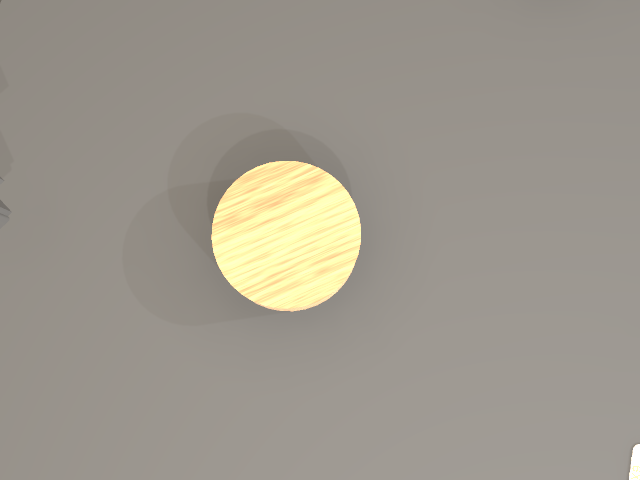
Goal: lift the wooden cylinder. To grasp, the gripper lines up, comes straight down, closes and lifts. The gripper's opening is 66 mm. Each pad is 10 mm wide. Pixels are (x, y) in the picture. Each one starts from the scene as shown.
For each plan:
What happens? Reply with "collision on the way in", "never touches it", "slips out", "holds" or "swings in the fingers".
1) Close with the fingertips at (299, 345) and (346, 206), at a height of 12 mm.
collision on the way in
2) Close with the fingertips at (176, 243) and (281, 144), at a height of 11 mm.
slips out
